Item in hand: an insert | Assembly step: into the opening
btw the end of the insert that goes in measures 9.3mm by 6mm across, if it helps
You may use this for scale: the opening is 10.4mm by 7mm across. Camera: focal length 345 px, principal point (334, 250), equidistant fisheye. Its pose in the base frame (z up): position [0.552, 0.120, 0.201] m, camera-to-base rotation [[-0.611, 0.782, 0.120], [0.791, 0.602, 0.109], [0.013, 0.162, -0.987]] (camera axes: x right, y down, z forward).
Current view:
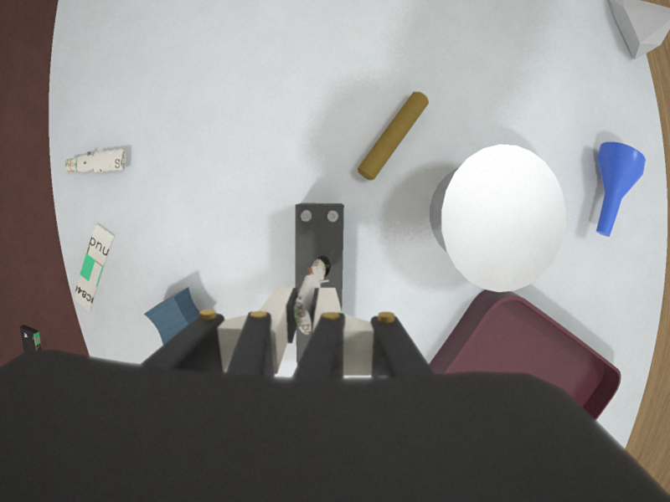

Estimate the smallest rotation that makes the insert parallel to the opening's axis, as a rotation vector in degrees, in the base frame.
[1, -9, 0]
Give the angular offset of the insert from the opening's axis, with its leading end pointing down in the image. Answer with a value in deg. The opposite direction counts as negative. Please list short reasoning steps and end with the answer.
Leading end at (319, 267)
50 mm back along its center line: (303, 315)
If it were straight, that would be at (314, 297)
The difference has a component of 18.9 px down in the image
At about 2.66 px/mm, that's 18.9 / 2.66 = 7.1 mm
Its tail end leans asin(7.1 / 50) = 8° that way, so its leading end points up in the image
Answer: -8
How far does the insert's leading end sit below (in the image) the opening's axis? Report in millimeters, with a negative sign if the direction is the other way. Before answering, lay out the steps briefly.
Leading end at (319, 267), opening at (322, 266)
Gap along the axis ≈ 2.2 mm
Pushed straight in, it lands at (319, 266)
Its miss has a component of 0.2 px down in the image
Scale that way ≈ 1.96 px/mm
Offset = 0.2 / 1.96 = 0.1 mm
Answer: 0.1
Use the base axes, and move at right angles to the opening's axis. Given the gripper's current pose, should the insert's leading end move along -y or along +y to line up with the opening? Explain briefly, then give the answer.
Move right ≈ 1.6 mm, along [-0.61, 0.79, 0.00]
Move down in the image ≈ -0.1 mm, along [0.79, 0.61, 0.00]
y: 1.6 × 0.79 + -0.1 × 0.61 = 1.2 mm
Answer: +y
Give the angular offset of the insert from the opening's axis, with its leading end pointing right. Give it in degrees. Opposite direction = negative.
5
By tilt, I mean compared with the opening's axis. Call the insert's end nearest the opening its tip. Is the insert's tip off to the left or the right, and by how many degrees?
The right, 5°
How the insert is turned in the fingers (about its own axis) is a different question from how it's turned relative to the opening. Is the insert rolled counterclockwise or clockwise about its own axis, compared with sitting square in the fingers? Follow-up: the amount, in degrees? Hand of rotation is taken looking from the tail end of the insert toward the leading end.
counterclockwise, 12 deg
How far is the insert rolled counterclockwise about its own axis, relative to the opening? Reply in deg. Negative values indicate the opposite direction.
13
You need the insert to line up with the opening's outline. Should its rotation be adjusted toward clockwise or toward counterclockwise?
It should be adjusted toward clockwise.
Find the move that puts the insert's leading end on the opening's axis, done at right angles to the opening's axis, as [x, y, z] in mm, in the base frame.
[-1.1, 1.2, 0.0]
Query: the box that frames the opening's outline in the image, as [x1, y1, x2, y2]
[315, 256, 329, 276]
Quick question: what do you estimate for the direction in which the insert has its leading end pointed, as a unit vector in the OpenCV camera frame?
[0.07, -0.30, 0.95]
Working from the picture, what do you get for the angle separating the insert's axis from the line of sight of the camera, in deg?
21 deg
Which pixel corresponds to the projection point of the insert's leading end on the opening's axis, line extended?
(322, 267)
